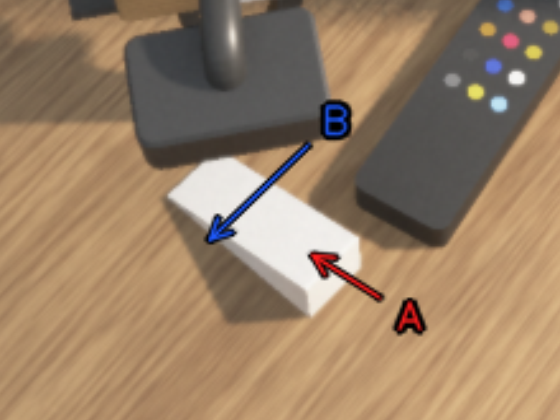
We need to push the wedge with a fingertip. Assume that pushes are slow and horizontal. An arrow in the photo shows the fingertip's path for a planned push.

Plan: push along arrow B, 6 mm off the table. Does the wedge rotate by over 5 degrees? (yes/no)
yes
